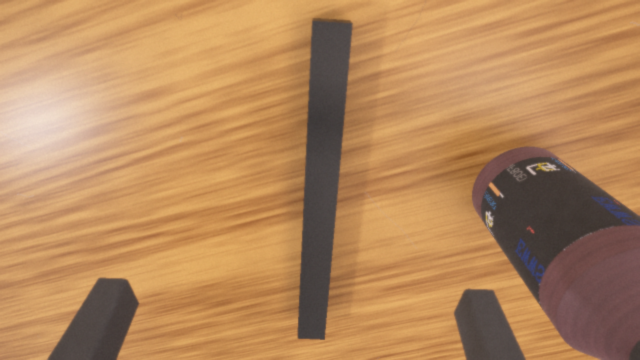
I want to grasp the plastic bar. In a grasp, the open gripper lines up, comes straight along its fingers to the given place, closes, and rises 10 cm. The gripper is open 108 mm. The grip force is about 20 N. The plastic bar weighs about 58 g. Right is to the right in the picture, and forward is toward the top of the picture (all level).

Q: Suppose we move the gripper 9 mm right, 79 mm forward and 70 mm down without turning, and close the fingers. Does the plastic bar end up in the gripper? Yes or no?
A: No
